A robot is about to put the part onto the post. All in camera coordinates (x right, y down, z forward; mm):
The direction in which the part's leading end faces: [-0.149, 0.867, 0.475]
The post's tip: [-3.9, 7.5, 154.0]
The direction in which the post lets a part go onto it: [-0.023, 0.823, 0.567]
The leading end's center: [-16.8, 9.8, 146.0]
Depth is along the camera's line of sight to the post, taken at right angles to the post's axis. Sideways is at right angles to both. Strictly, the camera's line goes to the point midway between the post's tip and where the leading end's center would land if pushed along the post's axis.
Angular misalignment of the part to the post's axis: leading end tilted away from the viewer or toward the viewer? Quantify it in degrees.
5° toward
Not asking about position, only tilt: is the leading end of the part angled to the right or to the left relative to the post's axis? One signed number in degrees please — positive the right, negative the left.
-8
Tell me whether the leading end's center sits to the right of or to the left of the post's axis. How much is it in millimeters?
13.5 mm left
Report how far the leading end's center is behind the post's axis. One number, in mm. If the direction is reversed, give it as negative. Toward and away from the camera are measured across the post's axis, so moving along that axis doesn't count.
-7.0
